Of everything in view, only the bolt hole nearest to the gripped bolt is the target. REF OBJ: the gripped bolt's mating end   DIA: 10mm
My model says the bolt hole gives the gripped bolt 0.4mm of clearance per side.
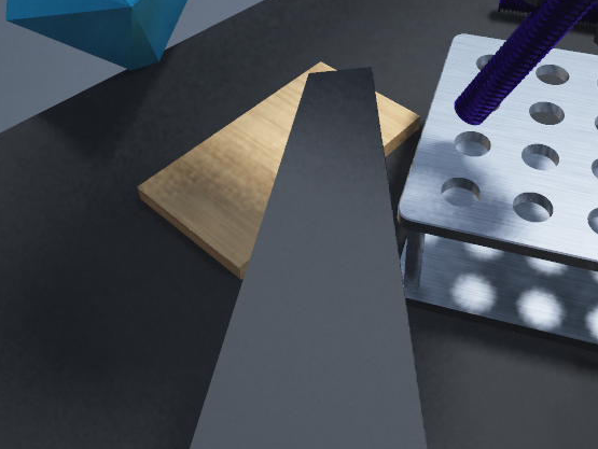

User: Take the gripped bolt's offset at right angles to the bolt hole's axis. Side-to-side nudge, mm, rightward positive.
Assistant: 3 mm
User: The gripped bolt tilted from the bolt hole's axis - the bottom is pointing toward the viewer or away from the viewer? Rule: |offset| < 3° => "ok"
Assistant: away
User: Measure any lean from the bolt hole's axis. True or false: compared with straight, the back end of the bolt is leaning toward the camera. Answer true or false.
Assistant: true
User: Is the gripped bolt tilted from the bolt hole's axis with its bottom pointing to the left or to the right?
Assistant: left
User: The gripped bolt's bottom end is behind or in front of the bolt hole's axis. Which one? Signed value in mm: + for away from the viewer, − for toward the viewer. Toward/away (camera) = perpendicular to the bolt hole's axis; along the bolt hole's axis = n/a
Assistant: -3
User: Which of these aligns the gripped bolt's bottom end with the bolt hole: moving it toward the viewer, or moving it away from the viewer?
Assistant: away
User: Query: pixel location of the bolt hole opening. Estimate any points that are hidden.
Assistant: [472, 143]
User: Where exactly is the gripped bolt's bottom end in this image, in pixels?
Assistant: [468, 111]
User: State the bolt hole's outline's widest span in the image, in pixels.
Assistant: 37 px
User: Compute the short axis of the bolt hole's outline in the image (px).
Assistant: 25 px
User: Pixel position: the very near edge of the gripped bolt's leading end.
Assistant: [466, 123]
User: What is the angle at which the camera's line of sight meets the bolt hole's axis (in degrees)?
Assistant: 46°
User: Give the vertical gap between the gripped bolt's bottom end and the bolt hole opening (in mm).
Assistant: 14 mm
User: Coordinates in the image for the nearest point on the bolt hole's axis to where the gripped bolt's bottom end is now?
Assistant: [478, 106]
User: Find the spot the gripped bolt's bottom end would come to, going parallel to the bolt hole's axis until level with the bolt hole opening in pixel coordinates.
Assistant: [463, 148]
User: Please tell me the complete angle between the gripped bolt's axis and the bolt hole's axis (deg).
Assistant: 25°
